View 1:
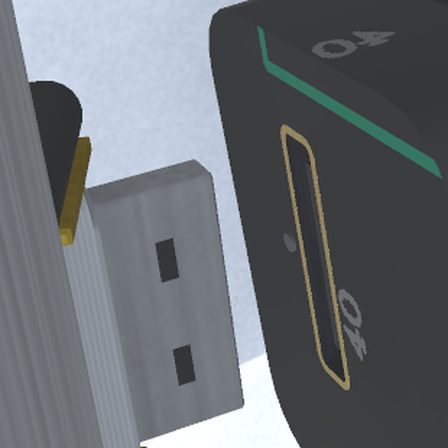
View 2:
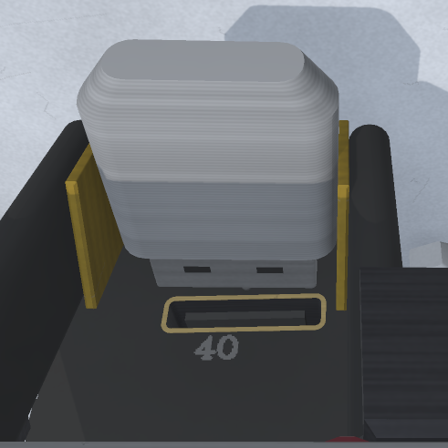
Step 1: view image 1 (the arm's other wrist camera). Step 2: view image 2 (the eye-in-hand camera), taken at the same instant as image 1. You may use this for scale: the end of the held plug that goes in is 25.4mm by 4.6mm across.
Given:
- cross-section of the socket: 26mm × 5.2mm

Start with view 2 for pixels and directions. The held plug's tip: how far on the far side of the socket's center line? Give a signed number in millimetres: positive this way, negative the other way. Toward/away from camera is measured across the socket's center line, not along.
1.6
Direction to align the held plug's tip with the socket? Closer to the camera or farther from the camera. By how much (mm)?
closer, 1.6 mm
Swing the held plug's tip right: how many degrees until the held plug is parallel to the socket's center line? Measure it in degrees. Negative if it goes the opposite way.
3
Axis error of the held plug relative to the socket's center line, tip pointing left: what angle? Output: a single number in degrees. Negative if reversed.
3
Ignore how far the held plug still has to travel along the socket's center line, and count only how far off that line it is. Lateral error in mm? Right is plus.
0.7 mm
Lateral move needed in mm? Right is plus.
-0.7 mm
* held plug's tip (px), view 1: [221, 287]
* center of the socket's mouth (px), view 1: [316, 262]
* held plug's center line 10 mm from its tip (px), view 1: [121, 317]
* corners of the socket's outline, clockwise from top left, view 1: [283, 130], [308, 147], [346, 385], [322, 362]
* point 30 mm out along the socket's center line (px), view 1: [19, 374]
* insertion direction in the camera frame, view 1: [0.90, -0.33, 0.28]
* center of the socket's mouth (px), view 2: [244, 313]
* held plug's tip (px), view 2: [238, 275]
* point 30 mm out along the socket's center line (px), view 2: [214, 210]
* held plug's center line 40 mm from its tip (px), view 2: [210, 105]
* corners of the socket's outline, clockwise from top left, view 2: [169, 301], [321, 297], [320, 325], [165, 328]
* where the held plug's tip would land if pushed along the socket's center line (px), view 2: [245, 304]
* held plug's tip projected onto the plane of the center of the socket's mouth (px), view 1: [308, 254]
